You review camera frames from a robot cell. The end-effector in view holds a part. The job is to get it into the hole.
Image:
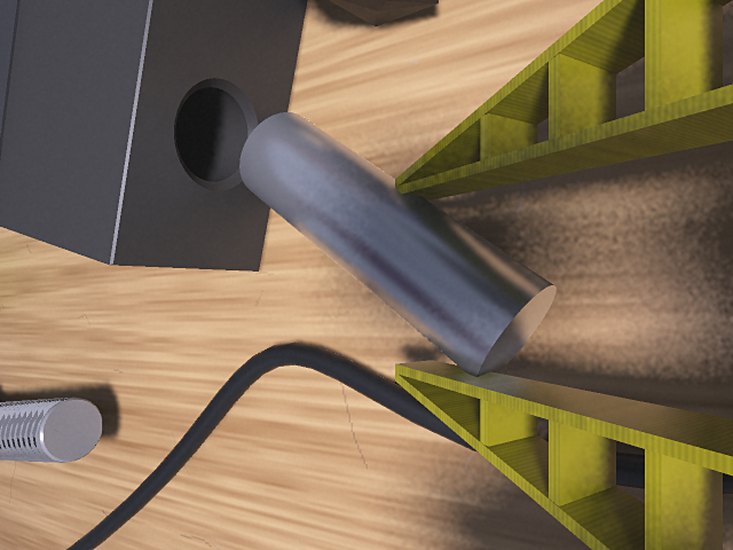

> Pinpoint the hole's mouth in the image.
[220, 136]

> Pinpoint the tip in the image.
[278, 155]

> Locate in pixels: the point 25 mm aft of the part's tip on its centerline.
[346, 206]

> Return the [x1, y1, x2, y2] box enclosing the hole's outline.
[181, 87, 253, 182]

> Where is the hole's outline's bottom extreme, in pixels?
[218, 182]

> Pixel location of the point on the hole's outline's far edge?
[253, 141]

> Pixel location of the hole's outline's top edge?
[222, 88]

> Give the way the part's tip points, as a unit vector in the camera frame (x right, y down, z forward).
[-0.69, -0.56, 0.46]

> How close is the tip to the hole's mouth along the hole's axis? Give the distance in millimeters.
12.2 mm

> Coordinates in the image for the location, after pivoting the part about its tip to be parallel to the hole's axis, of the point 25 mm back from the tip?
[364, 166]

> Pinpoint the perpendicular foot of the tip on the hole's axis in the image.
[257, 140]

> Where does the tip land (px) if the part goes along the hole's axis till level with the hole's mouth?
[242, 150]

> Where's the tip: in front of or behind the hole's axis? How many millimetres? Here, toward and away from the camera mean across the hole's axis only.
7.5 mm behind

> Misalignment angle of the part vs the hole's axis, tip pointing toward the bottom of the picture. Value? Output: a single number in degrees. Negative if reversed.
-21.0

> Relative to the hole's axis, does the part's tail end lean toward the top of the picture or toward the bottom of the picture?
down

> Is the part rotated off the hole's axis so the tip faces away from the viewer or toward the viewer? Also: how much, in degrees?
6.2° away

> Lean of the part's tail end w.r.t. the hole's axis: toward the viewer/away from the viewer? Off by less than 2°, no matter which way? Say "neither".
toward
